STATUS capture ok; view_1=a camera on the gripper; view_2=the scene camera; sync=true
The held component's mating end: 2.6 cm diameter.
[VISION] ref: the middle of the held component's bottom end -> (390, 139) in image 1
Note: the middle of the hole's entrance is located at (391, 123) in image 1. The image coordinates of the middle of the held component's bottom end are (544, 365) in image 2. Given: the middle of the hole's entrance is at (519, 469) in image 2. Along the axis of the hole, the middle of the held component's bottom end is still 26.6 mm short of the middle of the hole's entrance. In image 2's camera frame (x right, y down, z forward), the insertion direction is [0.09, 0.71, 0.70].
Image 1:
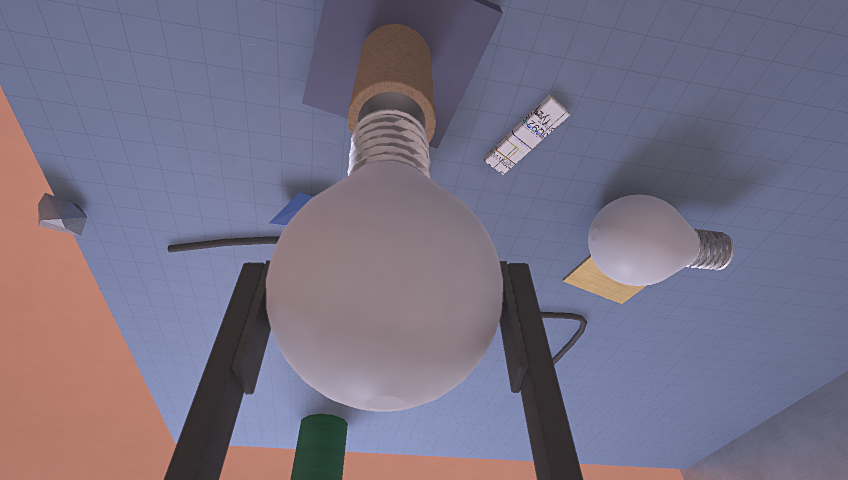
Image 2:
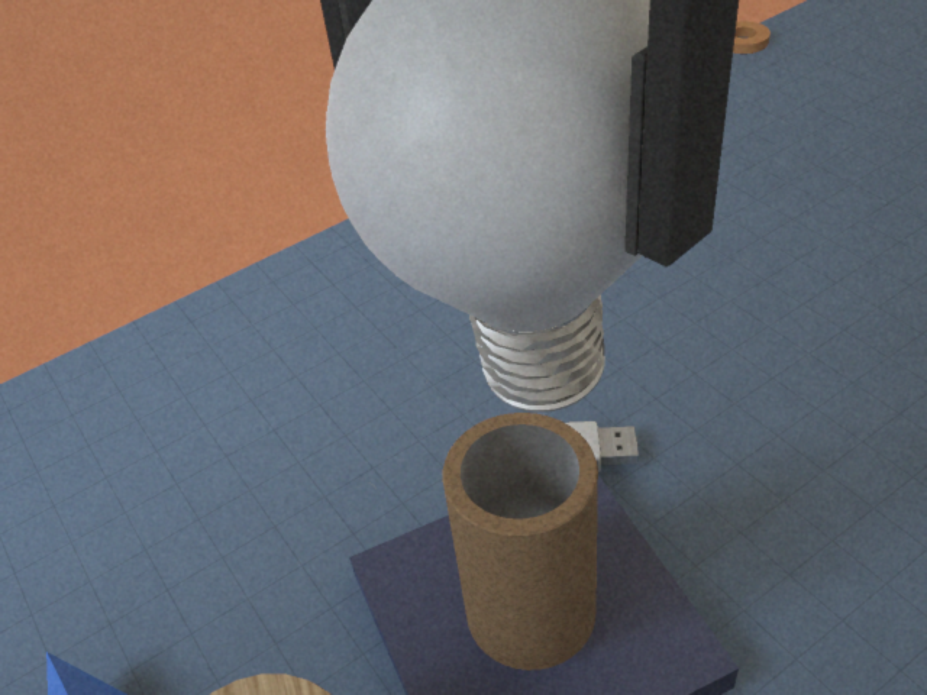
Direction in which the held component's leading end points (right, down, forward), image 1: [-0.03, -0.78, 0.63]
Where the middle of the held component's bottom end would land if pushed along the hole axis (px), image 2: (548, 447)
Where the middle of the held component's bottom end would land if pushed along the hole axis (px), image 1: (392, 102)
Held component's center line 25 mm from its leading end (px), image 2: (531, 282)
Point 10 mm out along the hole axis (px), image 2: (517, 440)

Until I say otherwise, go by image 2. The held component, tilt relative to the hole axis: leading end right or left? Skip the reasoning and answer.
Right
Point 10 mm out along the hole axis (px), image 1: (391, 137)

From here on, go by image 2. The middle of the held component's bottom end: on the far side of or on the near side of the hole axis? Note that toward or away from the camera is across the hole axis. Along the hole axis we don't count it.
Far side
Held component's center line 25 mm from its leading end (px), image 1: (389, 191)
